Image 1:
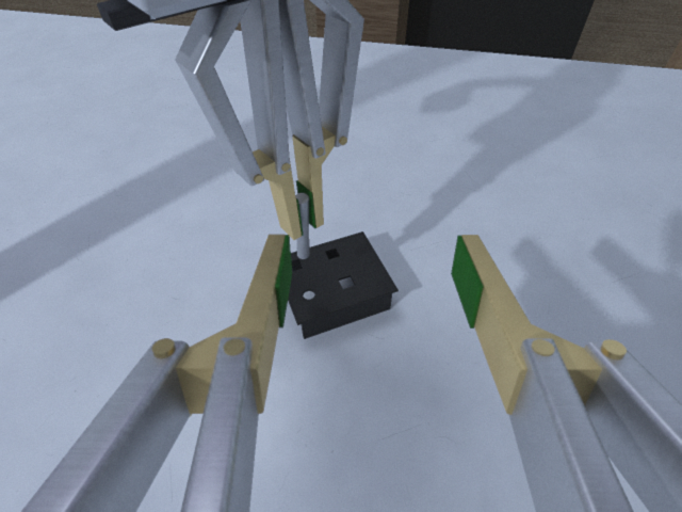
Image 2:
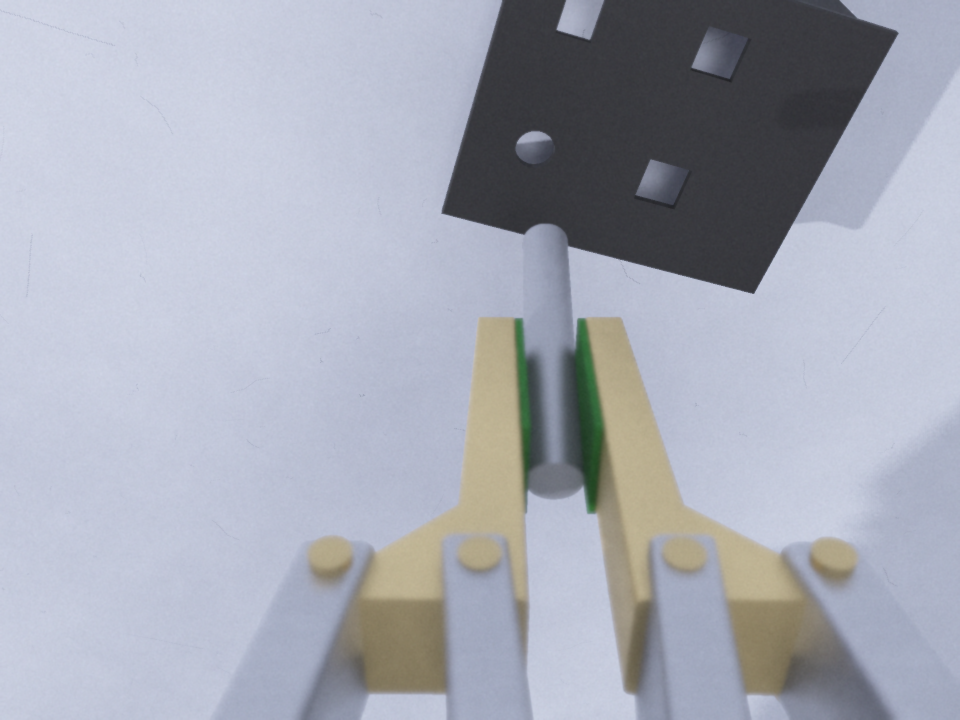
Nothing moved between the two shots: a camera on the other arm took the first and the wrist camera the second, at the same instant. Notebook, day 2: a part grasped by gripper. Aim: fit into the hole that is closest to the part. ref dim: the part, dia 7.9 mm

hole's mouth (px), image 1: (308, 294)
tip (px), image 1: (303, 254)
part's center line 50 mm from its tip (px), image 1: (301, 202)
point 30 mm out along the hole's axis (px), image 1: (305, 267)
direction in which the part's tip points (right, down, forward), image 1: [-0.05, 0.57, 0.82]
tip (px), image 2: (545, 242)
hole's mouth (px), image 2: (534, 149)
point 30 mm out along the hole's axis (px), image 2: (540, 217)
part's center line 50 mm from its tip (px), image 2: (553, 461)
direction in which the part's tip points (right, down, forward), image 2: [0.03, -0.70, 0.72]
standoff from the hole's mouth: 42 mm
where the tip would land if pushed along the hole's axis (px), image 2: (536, 142)
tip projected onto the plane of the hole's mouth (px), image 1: (307, 292)
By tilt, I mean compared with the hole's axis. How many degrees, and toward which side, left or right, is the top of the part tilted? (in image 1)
3 degrees, right
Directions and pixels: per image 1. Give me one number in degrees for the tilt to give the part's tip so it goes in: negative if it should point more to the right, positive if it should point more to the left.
-3°
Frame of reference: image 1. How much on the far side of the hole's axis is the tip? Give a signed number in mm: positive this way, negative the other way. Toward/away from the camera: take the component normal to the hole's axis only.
2
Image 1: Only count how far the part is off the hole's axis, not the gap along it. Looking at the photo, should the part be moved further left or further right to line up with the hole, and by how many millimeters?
Further right, 1 mm
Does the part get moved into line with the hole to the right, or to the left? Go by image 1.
right
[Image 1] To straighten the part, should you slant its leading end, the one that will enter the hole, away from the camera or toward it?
toward
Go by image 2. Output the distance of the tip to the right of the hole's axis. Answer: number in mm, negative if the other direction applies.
0
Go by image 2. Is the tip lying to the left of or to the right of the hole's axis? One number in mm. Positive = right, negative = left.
0
